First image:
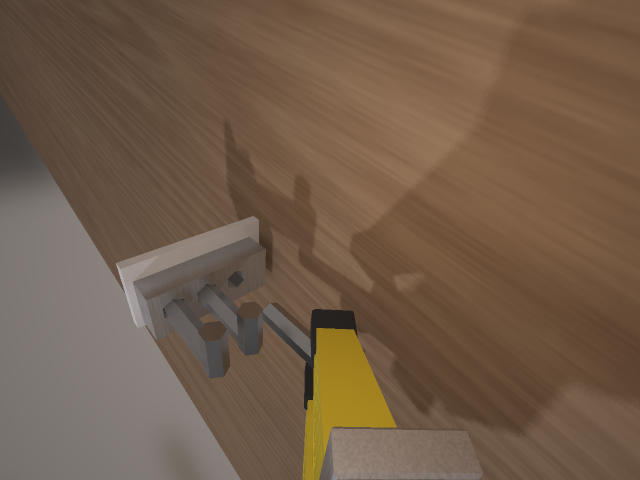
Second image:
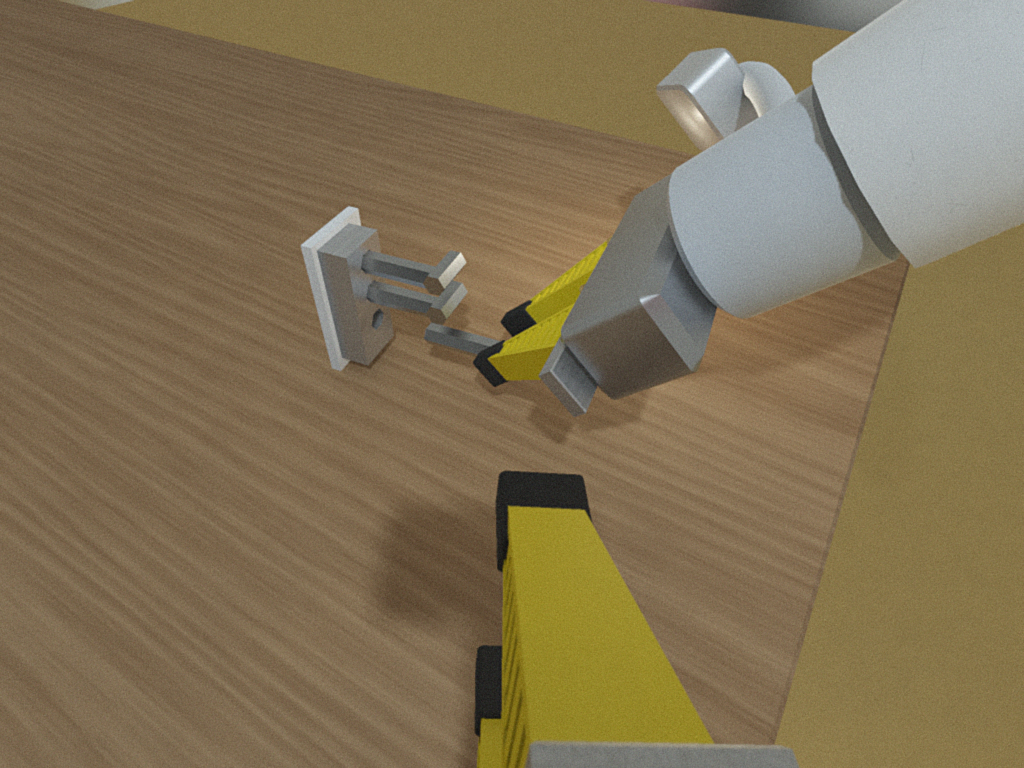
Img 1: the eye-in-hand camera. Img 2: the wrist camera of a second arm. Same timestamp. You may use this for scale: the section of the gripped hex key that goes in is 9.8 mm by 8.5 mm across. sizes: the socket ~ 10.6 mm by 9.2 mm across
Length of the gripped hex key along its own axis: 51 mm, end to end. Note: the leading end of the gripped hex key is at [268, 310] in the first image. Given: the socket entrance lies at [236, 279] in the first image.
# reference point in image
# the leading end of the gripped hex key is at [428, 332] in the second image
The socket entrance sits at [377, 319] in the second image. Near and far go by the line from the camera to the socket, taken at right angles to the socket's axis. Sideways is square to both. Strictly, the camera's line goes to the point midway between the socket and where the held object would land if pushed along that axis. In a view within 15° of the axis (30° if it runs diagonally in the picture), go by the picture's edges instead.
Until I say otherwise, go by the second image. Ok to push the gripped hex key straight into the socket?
Yes. It's lined up and straight, so guide it straight in.
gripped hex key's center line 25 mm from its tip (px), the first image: [306, 345]
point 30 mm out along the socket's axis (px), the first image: [274, 314]
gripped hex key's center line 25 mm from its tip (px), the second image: [479, 346]
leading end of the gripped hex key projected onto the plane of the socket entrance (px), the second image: [377, 318]
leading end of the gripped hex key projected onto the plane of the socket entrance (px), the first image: [235, 279]
